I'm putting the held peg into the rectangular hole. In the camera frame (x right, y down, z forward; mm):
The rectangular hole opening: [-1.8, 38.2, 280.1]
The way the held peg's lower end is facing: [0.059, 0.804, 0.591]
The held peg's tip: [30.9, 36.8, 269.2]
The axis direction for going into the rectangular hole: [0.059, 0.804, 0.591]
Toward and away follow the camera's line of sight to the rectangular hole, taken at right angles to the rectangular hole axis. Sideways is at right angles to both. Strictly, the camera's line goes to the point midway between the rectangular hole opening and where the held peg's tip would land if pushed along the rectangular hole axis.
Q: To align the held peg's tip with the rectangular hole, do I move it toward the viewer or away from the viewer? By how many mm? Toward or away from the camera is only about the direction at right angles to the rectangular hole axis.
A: 7.5 mm away
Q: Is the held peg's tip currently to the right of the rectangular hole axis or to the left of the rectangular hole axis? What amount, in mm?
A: 33.2 mm right
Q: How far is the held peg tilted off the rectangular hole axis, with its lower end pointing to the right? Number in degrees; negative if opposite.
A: 0
